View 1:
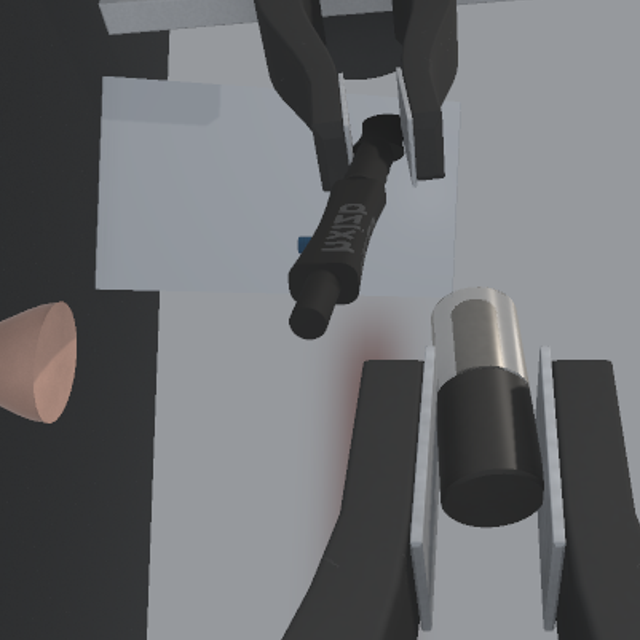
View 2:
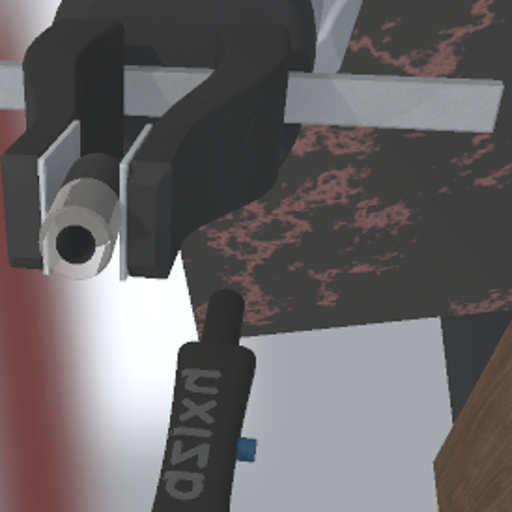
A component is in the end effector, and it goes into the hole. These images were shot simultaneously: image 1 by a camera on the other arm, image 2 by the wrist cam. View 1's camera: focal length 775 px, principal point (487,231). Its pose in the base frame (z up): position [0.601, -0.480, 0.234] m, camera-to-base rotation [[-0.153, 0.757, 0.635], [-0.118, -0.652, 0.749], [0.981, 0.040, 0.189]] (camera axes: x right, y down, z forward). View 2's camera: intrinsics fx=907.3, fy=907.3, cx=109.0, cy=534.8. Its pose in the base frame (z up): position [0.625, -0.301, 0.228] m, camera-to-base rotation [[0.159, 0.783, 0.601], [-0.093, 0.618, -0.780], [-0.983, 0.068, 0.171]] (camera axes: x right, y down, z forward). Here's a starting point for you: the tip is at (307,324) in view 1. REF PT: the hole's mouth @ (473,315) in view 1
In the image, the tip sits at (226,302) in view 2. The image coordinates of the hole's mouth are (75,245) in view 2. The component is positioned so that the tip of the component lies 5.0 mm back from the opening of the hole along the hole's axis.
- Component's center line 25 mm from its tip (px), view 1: (340,242)
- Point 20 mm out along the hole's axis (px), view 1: (462,208)
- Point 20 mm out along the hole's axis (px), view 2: (50,309)
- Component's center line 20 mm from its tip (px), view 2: (206,418)
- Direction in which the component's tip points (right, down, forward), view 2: [0.19, -0.82, 0.54]
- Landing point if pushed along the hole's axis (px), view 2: (227,287)
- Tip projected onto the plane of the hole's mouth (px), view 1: (304,355)

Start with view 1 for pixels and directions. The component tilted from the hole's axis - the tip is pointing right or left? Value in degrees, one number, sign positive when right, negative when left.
-6

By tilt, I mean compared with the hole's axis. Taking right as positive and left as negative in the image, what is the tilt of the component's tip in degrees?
-6°

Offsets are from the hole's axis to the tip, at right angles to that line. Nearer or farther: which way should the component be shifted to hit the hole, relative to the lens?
Nearer

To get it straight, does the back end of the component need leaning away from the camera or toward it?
Toward the camera

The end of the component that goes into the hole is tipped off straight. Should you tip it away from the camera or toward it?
away

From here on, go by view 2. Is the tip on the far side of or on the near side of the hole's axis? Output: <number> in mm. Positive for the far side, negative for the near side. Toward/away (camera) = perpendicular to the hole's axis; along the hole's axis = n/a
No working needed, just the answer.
1.4

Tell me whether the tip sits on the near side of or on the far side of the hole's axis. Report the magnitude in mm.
Far side, 1.4 mm

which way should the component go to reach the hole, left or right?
left

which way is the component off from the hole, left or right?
right
